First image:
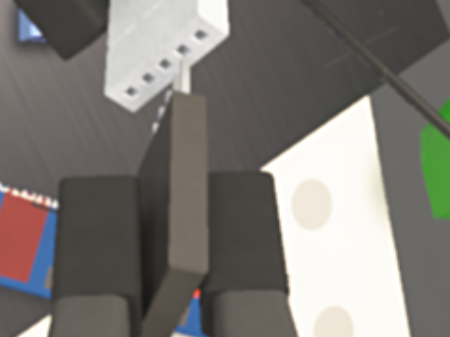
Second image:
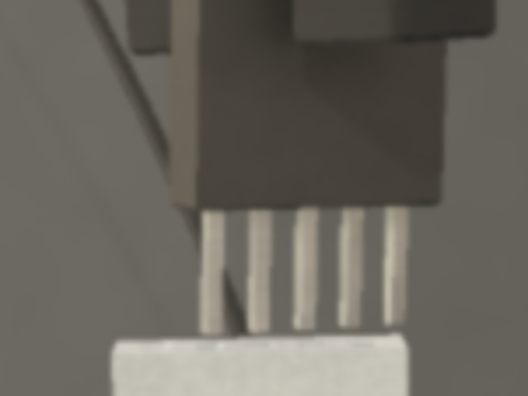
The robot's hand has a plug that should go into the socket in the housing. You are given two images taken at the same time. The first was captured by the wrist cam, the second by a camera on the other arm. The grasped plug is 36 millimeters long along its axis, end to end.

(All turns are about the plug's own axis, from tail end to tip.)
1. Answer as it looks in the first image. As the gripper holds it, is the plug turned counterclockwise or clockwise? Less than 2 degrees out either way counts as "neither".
clockwise
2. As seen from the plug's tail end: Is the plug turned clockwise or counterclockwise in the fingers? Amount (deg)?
18 degrees clockwise
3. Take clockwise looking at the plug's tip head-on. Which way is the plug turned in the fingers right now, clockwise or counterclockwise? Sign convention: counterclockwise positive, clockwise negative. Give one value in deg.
+18
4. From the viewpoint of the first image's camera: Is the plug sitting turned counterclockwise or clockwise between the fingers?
clockwise
